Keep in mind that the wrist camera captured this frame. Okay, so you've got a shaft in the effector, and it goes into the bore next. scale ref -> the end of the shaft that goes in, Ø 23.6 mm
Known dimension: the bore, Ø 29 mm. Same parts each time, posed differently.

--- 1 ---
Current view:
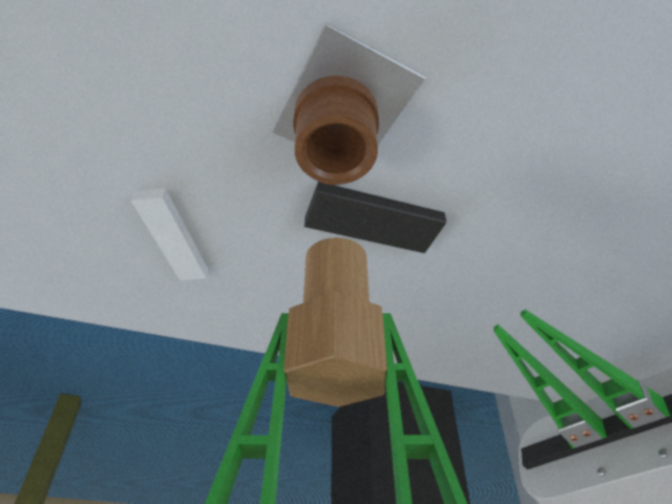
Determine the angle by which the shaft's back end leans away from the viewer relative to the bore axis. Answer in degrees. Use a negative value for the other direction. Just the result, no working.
0
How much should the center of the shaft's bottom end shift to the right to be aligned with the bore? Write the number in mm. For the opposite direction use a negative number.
0

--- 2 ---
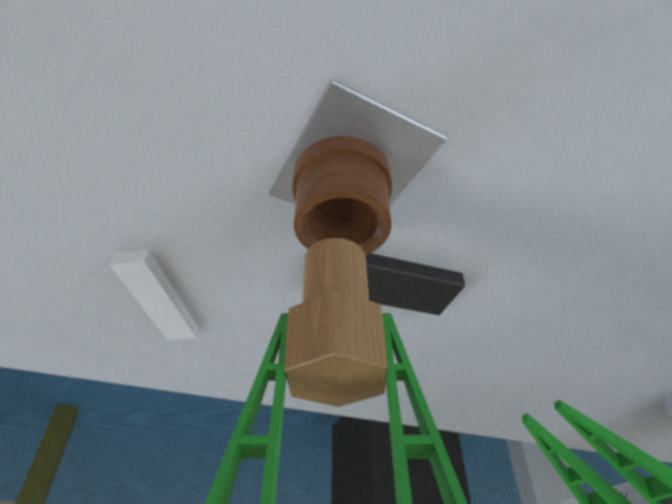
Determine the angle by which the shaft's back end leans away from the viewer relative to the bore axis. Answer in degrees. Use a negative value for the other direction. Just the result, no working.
-2
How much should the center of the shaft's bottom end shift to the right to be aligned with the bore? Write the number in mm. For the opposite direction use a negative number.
3

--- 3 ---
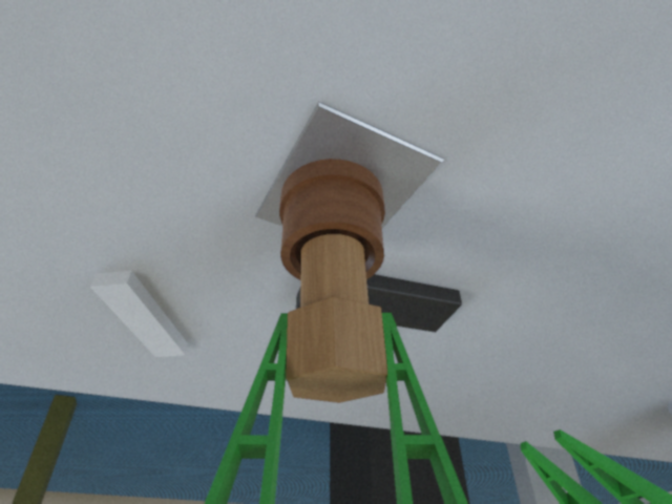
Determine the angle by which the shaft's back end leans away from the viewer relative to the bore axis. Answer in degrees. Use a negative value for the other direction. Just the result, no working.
5
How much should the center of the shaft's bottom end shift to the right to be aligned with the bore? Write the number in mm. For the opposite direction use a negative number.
0

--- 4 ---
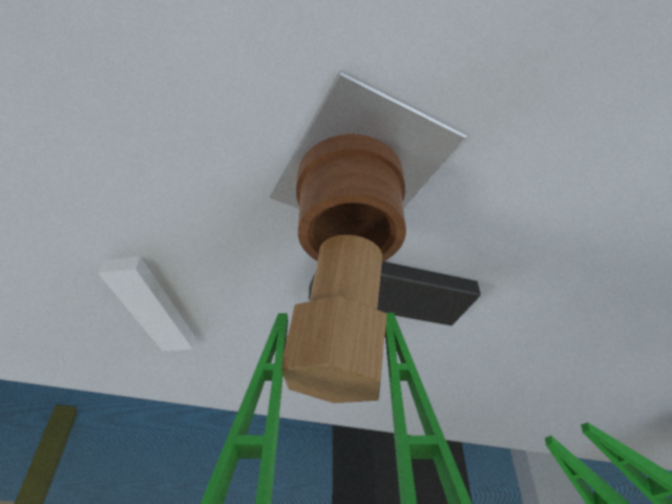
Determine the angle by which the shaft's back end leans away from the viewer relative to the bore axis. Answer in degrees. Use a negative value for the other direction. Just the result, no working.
5
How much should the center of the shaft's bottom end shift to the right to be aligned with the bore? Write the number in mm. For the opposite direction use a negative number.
1

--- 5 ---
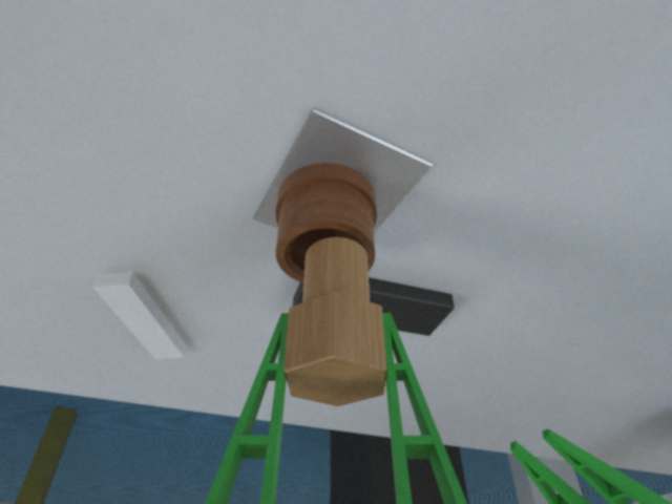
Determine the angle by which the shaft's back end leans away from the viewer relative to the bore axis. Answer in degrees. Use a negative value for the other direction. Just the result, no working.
0
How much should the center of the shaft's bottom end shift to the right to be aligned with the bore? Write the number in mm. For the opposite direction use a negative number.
-4

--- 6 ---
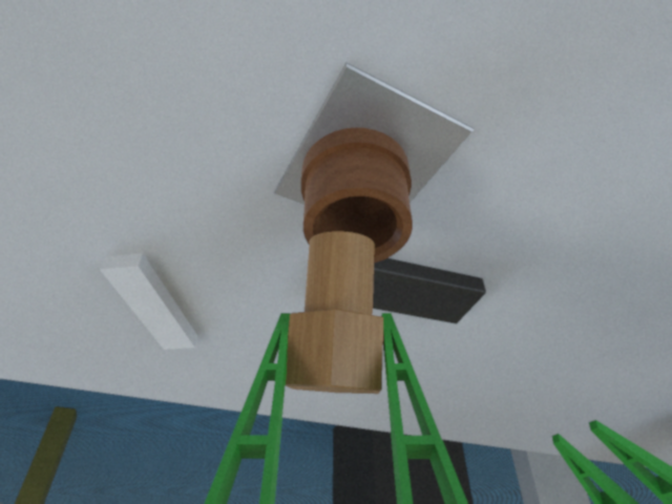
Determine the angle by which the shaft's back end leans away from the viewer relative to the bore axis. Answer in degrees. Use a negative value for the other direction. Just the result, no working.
21
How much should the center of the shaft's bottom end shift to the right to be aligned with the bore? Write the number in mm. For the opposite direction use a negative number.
6

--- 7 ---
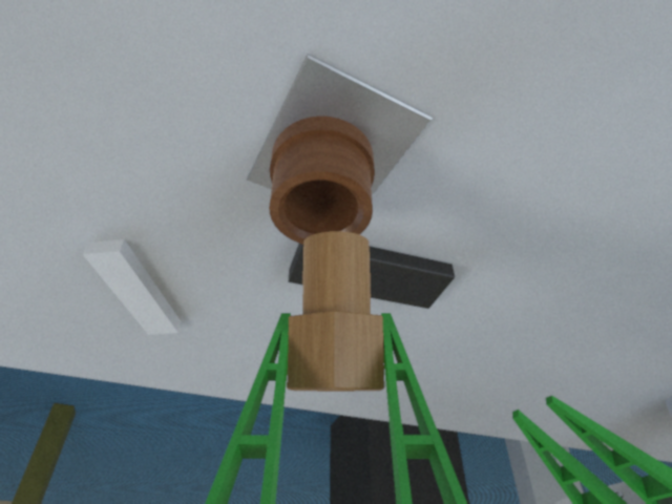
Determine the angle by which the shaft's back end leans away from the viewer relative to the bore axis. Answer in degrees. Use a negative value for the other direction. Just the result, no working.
23
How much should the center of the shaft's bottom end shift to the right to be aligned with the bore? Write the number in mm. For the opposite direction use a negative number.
-6

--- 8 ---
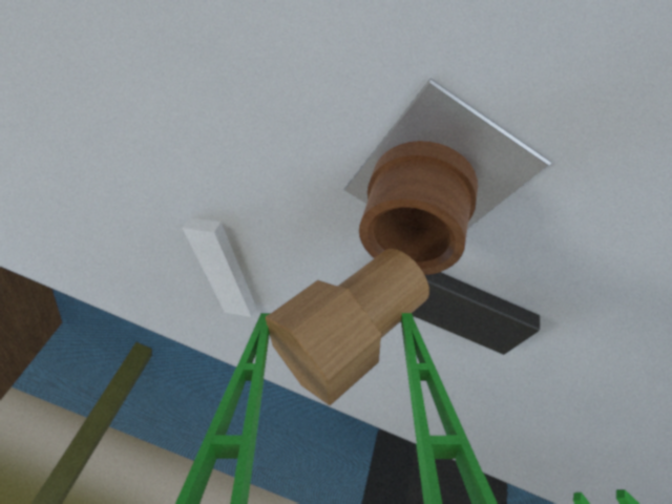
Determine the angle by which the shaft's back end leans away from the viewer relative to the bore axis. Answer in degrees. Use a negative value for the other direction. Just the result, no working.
2
